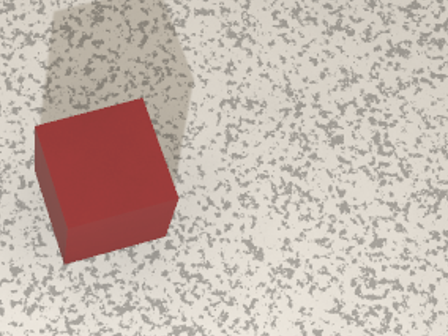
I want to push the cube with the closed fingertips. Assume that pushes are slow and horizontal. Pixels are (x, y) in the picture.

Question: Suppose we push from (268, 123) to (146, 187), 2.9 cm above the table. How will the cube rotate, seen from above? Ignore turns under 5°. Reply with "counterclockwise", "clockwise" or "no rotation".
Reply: clockwise
